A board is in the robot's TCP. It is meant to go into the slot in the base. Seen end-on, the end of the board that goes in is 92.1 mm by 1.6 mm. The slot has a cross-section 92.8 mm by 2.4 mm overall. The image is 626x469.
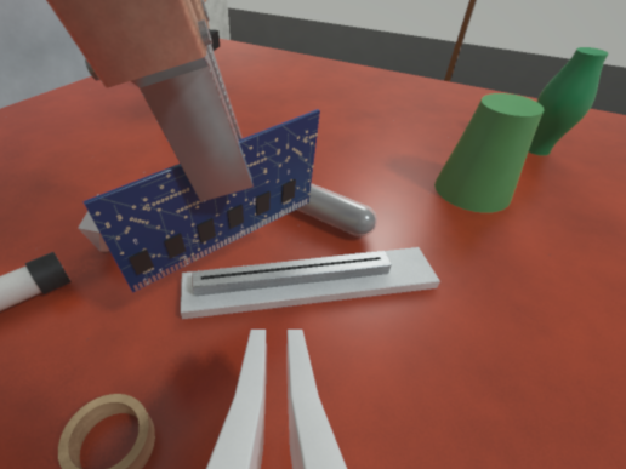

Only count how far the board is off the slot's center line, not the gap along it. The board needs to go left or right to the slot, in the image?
Right
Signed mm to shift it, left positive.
-30.3 mm
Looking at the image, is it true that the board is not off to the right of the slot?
Yes
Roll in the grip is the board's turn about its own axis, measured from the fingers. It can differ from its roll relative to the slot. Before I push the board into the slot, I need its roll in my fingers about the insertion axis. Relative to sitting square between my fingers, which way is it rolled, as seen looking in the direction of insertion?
Counterclockwise
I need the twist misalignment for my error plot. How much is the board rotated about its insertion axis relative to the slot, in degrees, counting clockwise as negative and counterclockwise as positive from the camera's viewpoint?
27°
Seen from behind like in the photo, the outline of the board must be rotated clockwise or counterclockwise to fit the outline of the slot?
clockwise
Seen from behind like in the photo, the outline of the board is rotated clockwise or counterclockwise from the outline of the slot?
counterclockwise
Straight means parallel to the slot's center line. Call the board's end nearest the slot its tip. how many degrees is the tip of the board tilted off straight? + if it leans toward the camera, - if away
-7°
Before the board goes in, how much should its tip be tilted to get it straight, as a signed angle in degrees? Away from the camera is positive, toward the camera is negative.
-7°
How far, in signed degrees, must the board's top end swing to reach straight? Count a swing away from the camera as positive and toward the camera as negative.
+7°
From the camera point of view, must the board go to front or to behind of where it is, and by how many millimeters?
To behind, 3.7 mm
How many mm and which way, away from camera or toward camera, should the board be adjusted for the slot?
3.7 mm away from the camera.
